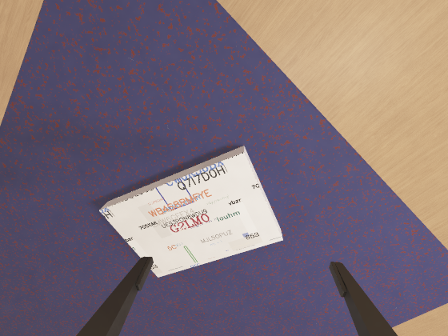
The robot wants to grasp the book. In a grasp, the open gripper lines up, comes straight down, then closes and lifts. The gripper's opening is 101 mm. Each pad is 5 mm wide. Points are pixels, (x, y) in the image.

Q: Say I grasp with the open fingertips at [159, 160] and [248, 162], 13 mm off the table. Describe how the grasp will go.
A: A finger hits the book on the way in.
